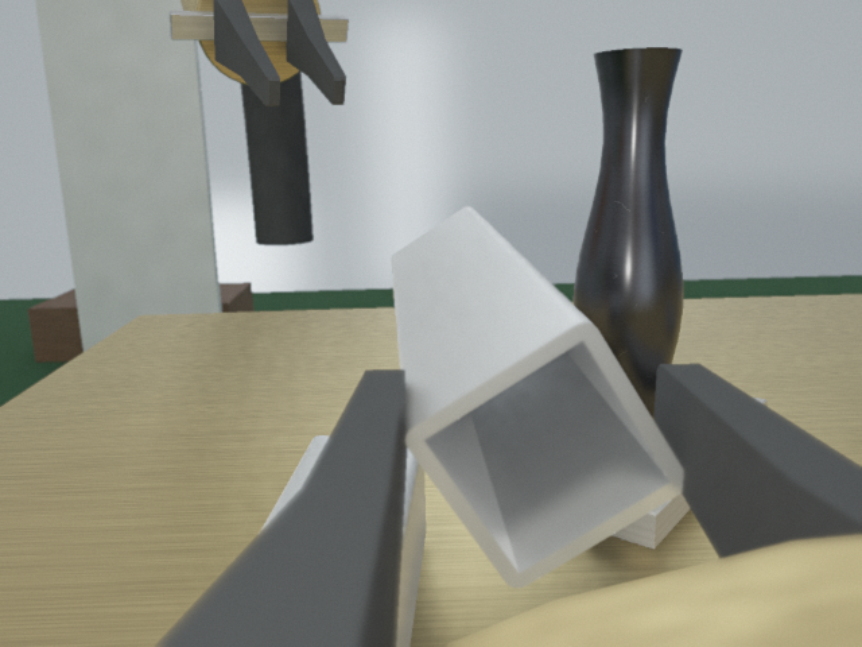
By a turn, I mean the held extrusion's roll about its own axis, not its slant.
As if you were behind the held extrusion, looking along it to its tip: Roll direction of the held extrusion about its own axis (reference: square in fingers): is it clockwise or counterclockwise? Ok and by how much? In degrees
31.8 degrees counterclockwise
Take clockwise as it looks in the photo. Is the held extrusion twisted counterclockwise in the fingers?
yes
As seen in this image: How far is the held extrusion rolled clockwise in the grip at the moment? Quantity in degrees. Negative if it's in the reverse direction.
-31.8
